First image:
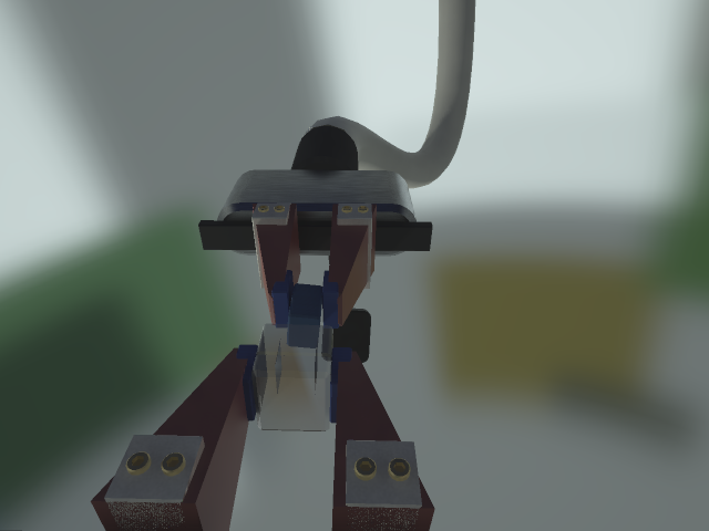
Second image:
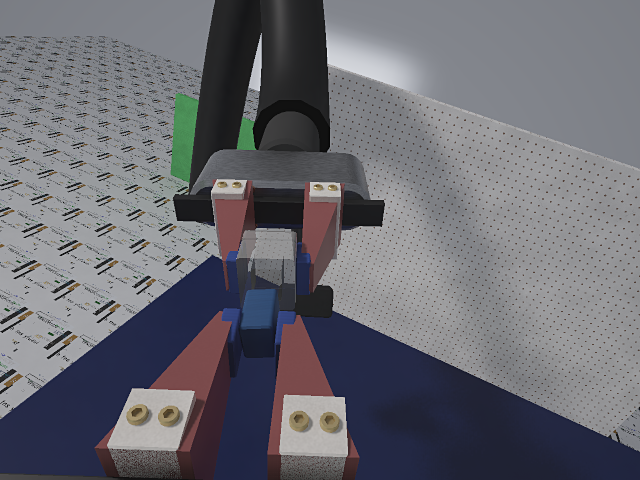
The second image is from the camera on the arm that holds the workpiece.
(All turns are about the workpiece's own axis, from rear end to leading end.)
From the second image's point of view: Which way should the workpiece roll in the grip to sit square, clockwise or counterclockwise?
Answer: clockwise
